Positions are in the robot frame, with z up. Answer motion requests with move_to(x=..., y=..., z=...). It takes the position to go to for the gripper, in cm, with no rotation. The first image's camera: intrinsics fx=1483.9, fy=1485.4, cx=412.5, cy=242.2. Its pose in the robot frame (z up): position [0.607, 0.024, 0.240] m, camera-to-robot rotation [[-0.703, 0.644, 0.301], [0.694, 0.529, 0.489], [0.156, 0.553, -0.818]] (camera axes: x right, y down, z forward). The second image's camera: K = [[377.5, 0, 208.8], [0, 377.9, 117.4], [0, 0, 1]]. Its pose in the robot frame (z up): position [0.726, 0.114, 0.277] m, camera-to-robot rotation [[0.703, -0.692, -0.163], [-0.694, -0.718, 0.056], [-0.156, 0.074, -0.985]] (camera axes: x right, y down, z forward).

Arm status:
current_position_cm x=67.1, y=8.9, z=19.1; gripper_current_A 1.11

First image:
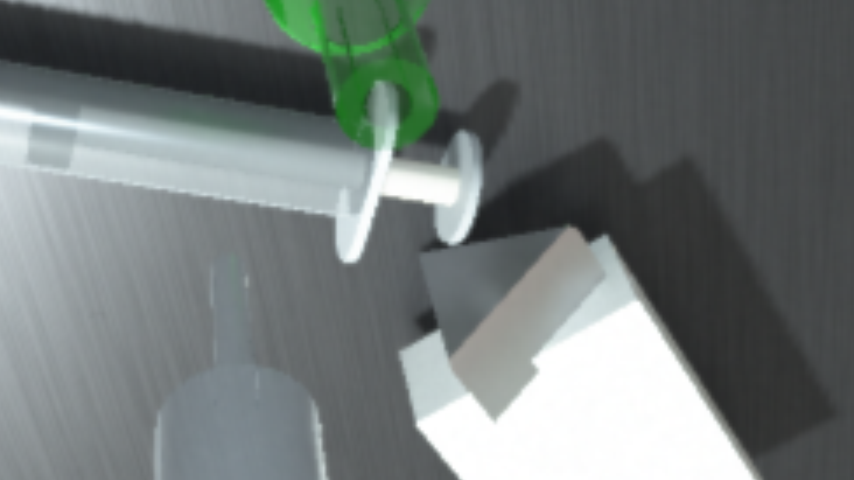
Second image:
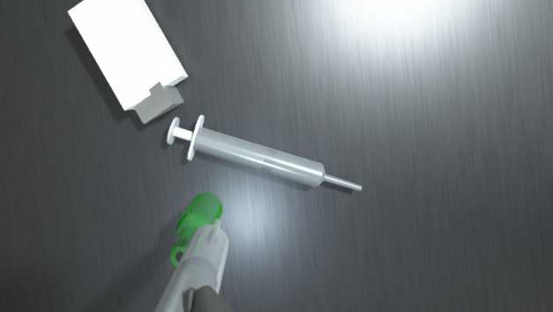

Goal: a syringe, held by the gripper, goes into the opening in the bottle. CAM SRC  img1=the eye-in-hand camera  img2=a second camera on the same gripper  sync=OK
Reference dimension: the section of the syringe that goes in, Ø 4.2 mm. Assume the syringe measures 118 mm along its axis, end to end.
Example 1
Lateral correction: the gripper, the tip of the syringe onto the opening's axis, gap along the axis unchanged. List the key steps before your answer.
Now at x=67.1, y=8.9, z=19.1
Move by x=-2.4, y=-0.1, z=0.0
x: 67.1 - 2.4 = 64.7
y: 8.9 - 0.1 = 8.8
z: 19.1 + 0.0 = 19.1
=> move_to(x=64.7, y=8.8, z=19.1)

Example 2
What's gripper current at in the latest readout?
1.11 A
